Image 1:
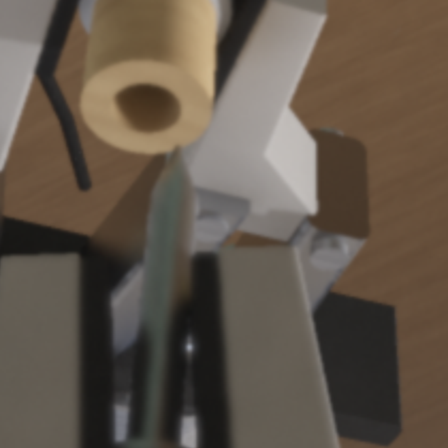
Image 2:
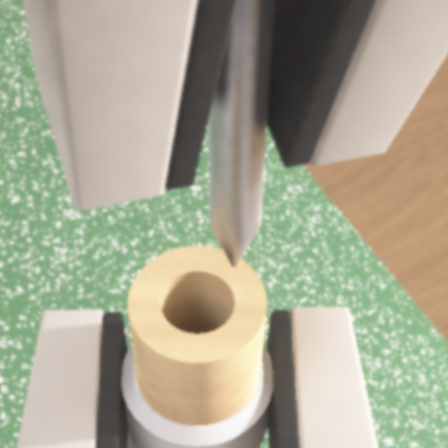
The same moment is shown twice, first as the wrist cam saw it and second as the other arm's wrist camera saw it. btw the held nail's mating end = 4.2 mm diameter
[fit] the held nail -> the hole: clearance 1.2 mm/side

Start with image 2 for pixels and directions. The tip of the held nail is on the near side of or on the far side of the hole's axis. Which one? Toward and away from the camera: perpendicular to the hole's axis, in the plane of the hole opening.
far side
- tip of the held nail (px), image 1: [178, 147]
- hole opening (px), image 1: [146, 108]
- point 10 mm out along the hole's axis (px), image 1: [139, 189]
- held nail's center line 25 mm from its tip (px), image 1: [158, 382]
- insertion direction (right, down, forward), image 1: [0.03, -0.75, 0.66]
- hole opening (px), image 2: [197, 301]
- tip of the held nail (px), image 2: [234, 264]
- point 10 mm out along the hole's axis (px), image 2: [197, 234]
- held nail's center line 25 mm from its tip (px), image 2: [239, 41]
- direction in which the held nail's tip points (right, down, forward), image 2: [-0.03, 0.56, 0.83]
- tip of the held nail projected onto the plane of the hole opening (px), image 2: [232, 293]
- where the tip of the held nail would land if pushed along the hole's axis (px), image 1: [180, 110]
